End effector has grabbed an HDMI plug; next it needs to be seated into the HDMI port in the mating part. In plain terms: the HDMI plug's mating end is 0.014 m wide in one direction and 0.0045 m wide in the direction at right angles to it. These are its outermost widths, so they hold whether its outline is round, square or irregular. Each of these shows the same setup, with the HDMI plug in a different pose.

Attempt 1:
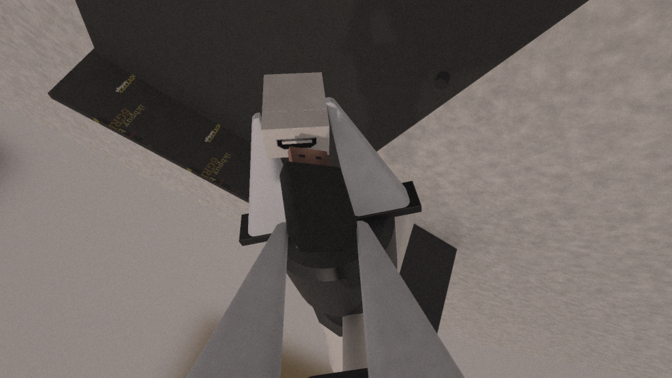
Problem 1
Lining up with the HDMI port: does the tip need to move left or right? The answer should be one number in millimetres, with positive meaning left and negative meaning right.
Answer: +3.2

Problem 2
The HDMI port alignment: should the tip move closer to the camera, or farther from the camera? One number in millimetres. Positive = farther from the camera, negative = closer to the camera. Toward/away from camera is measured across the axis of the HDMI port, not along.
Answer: +0.6

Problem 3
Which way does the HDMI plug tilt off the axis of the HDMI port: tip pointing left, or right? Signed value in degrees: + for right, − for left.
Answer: -6
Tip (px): [306, 152]

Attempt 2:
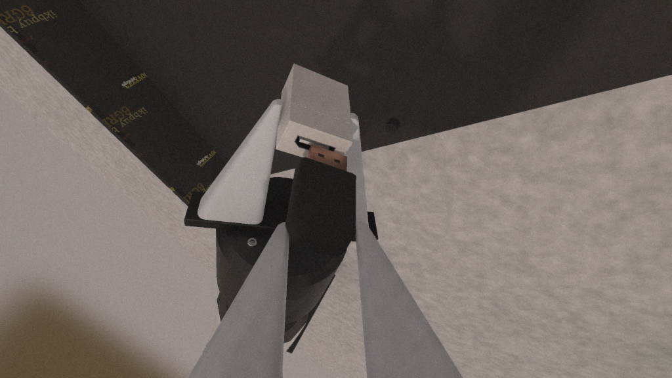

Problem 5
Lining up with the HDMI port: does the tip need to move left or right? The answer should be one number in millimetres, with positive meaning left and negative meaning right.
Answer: +4.7

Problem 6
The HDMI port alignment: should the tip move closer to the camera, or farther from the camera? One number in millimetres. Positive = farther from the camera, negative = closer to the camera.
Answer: -3.1

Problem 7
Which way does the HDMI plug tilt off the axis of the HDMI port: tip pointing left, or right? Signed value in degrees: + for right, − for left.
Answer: +5
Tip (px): [327, 154]

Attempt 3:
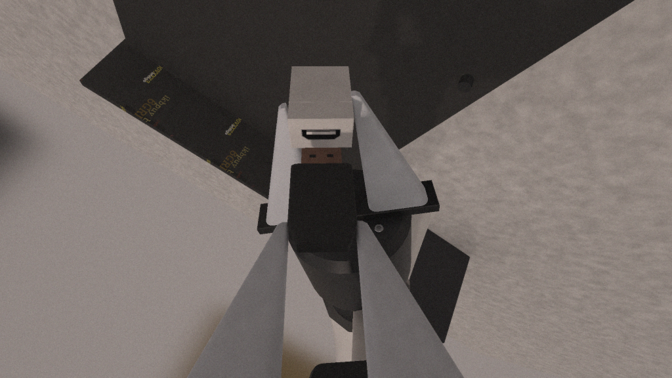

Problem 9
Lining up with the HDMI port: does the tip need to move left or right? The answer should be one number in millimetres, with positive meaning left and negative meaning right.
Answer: 0.0

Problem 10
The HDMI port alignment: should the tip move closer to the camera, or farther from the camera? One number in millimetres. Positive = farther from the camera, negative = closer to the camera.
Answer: 0.0

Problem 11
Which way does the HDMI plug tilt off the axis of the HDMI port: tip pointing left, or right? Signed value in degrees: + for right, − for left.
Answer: 0
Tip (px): [321, 151]

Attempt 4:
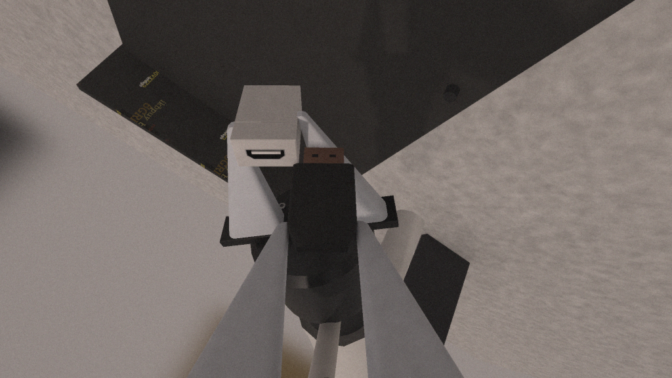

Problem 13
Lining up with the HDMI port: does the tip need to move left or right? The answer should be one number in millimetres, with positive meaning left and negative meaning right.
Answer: +21.5

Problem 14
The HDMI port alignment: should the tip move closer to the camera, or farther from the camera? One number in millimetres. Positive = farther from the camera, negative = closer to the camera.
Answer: +9.3

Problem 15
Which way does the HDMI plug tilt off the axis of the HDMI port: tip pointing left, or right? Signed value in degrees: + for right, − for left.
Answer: +1
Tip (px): [324, 151]

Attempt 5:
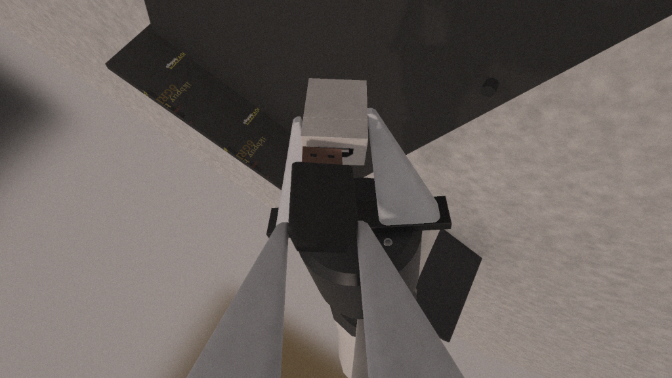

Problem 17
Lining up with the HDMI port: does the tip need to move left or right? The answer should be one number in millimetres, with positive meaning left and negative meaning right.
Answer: -4.6

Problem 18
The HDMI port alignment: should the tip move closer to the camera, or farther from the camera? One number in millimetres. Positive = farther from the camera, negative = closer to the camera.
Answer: +2.7

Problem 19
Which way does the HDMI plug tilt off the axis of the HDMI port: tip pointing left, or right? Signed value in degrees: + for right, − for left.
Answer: -4
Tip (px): [321, 151]
